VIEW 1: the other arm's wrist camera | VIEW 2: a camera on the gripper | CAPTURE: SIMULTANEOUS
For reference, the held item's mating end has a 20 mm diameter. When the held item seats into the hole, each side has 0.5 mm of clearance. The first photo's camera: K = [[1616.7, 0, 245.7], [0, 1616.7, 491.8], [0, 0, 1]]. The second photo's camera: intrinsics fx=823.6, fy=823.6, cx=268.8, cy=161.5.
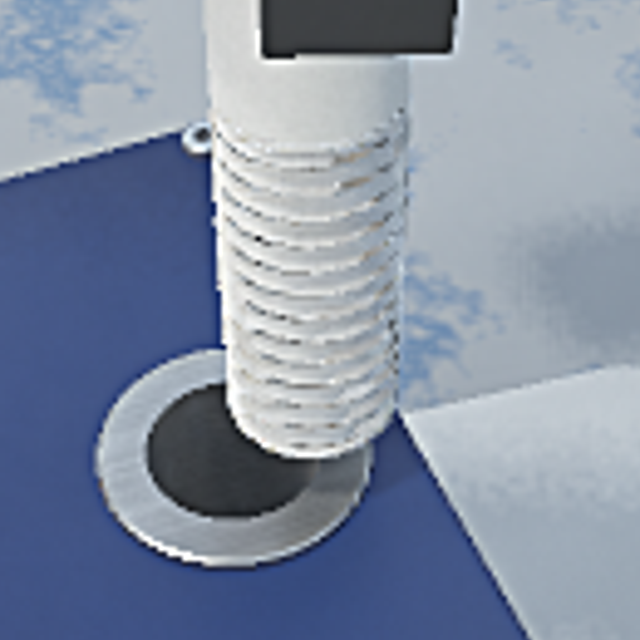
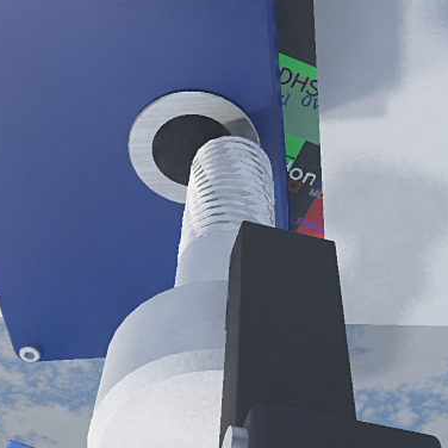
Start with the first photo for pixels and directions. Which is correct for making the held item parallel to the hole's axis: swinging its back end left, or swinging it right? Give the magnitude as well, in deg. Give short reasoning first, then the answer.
Leading end at x=312, y=399
30 mm back along its center line: x=310, y=192
If it were straight, that would be at x=314, y=208
The difference has a component of 2.5 px left
At about 9.87 px/mm, that's 2.5 / 9.87 = 0.3 mm
Its back end leans asin(0.3 / 30) = 1° that way, so its leading end points right
Answer: right, 1 degree

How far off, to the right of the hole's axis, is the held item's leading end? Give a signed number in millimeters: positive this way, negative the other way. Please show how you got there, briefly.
Leading end at x=312, y=399, hole at x=233, y=448
Gap along the axis ≈ 7.0 mm
Pushed straight in, it lands at x=312, y=437
Its miss has a component of 79.5 px right
Scale that way ≈ 8.4 px/mm
Offset = 79.5 / 8.4 = 9.5 mm
Answer: 9.5

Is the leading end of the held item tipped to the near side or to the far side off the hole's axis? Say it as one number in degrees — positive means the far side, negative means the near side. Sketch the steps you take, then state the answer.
If it were straight, the held item would be seen about 40° from end-on
It's seen about 45° from end-on
Its back end leans 45 - 40 = 5° to the far side, so its leading end points to the near side
Answer: -5

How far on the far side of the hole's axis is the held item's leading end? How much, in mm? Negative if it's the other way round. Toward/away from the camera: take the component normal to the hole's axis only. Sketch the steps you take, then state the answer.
The first photo: leading end at x=312, y=399, hole at x=233, y=448
The second photo: leading end at x=231, y=171, hole at x=194, y=151
Let g be the gap along the axis, d the offset away from the first photo's camera, and s the offset to the right in the first photo
s ≈ 9.5 mm
In the first photo it looks 5.1 mm out along the axis: 0.62 g + 0.78 d - 0.03 s = 5.1
In the second photo it looks 3.4 mm out along the axis: 0.52 g - 0.85 d + 0.1 s = 3.4
Solving: g = 7.0 mm, d = 1.4 mm
Answer: 1.4
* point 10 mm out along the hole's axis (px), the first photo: x=230, y=394
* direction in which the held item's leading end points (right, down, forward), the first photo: [0.04, 0.66, 0.75]
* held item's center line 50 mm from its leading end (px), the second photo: x=226, y=295
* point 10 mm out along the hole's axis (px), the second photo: x=191, y=173
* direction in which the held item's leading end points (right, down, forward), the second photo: [-0.02, -0.45, 0.89]
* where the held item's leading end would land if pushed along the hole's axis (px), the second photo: x=232, y=156
